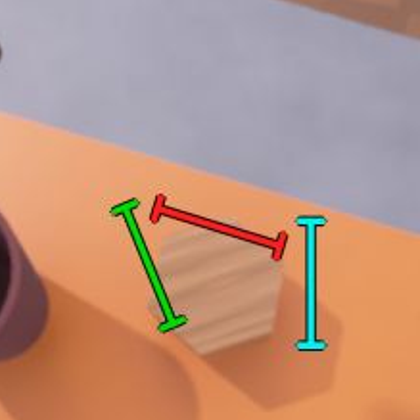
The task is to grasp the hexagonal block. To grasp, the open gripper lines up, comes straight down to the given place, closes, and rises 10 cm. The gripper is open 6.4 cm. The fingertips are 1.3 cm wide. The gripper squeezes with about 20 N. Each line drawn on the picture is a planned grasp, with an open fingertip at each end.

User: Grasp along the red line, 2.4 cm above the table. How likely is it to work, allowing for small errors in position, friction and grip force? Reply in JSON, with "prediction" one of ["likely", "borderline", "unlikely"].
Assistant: {"prediction": "unlikely"}
